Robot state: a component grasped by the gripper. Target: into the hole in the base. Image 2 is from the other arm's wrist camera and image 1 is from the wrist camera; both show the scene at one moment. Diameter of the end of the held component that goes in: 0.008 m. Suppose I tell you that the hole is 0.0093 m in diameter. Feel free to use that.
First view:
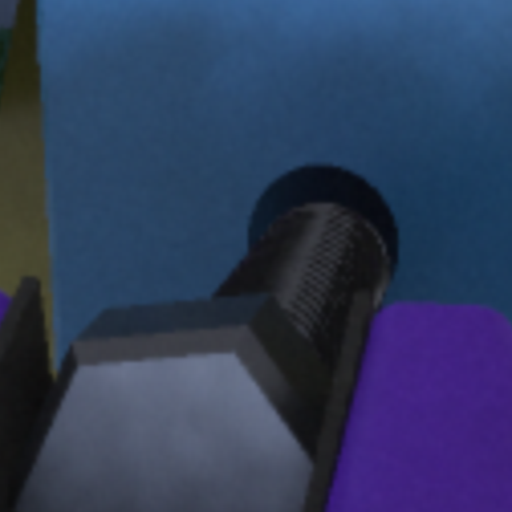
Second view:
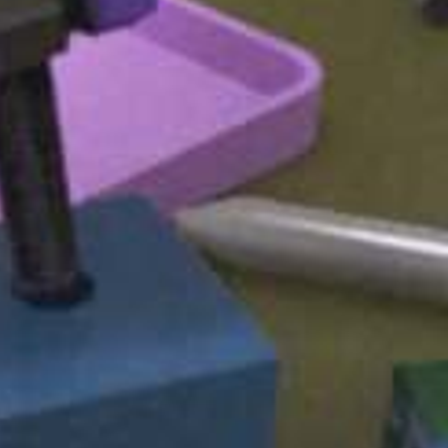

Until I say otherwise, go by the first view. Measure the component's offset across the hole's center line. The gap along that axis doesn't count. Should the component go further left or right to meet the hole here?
left

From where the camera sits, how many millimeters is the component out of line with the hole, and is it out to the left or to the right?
1 mm, to the right

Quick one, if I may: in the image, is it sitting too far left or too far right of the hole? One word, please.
right

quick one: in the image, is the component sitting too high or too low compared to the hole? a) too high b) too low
b

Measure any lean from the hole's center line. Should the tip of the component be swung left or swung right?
It should be swung right.

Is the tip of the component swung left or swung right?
It's swung left.
